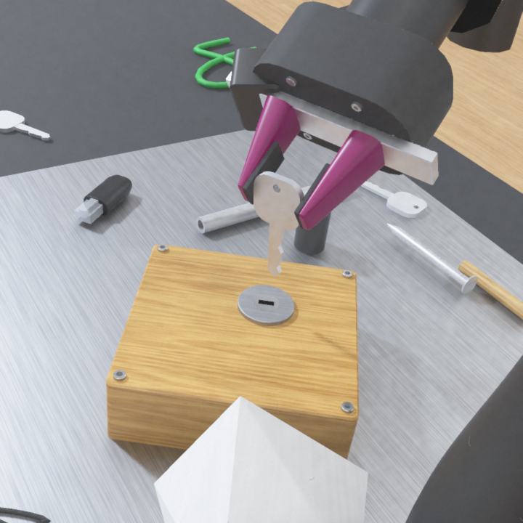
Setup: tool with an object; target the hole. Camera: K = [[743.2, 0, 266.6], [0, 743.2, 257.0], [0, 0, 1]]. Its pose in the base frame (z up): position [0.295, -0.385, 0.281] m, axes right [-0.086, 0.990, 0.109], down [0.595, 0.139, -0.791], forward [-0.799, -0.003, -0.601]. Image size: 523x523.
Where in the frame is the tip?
[275, 275]
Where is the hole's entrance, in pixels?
[266, 302]
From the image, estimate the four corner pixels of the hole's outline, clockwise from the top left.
[258, 299], [274, 301], [273, 305], [258, 303]
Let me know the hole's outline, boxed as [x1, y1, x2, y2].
[258, 299, 274, 305]
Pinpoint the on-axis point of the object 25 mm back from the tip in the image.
[276, 232]
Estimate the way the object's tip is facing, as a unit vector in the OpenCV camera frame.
[-0.03, 0.80, 0.60]
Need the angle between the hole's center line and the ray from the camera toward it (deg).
50
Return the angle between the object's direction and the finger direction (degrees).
59
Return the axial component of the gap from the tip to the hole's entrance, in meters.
0.0187
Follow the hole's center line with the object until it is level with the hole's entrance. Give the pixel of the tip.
[270, 304]
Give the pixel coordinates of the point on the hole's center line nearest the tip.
[270, 273]
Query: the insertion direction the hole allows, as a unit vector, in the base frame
[0.00, 0.00, -1.00]
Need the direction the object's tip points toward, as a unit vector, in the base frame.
[-0.01, 0.08, -1.00]
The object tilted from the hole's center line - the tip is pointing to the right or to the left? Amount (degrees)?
5° right
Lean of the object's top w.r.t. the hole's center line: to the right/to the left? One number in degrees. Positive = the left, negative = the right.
5
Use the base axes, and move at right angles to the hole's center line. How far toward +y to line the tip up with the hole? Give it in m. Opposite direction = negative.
-0.0023
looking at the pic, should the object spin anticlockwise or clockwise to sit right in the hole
anticlockwise
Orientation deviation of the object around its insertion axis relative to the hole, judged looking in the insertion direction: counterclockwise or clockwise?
clockwise
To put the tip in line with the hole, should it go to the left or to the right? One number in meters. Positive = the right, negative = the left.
-0.0023
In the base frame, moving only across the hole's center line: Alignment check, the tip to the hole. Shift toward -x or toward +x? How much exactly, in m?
0.0006 m -x
